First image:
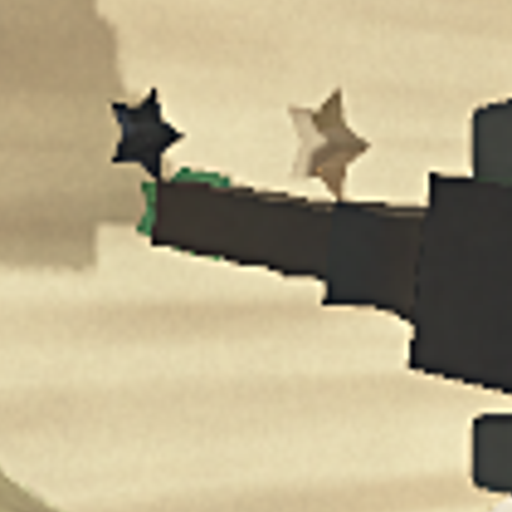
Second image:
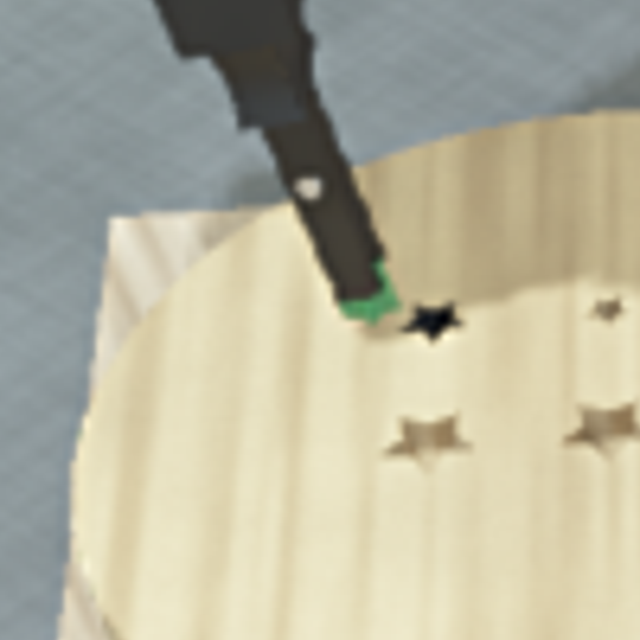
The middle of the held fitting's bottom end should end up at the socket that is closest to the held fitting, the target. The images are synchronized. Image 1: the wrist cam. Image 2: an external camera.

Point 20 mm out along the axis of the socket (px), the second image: (407, 197)
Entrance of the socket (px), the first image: (144, 134)
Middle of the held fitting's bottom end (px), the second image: (374, 308)
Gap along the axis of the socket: 3 mm
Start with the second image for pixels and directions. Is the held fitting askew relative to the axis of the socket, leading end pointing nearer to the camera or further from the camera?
Nearer
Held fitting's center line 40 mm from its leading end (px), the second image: (263, 50)
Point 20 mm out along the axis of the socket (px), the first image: (278, 117)
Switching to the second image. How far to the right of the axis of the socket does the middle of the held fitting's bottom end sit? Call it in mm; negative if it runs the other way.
-7
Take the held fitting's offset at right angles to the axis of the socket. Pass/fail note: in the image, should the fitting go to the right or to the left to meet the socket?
To the right
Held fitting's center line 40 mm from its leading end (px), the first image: (447, 264)
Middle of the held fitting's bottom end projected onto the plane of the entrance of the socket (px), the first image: (147, 209)
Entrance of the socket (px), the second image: (433, 321)
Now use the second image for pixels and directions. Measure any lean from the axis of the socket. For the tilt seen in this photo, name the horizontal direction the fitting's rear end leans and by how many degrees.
Left, 9°
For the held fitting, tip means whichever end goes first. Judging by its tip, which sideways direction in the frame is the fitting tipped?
Right
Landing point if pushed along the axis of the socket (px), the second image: (378, 326)
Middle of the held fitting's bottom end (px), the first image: (165, 208)
